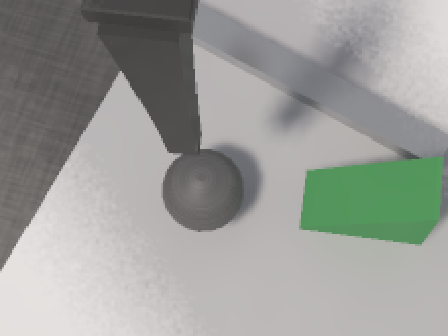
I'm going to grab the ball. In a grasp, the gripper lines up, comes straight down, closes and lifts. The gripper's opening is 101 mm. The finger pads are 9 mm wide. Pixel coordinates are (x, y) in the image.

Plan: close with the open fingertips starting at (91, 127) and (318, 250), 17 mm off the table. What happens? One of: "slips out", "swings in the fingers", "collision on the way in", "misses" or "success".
success
